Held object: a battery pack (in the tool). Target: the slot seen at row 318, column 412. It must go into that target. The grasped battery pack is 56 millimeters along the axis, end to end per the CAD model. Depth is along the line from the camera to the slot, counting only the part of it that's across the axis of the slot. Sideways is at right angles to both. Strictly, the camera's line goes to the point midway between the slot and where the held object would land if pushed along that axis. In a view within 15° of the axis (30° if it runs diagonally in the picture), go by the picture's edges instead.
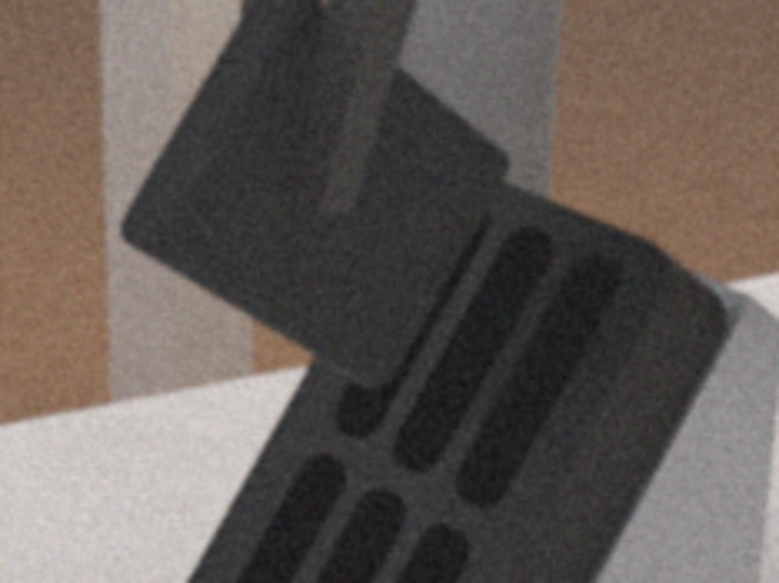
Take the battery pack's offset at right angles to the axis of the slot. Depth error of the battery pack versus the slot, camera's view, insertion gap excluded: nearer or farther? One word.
nearer
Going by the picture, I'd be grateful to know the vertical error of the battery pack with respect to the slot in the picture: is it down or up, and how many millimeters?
Up, 9.3 mm
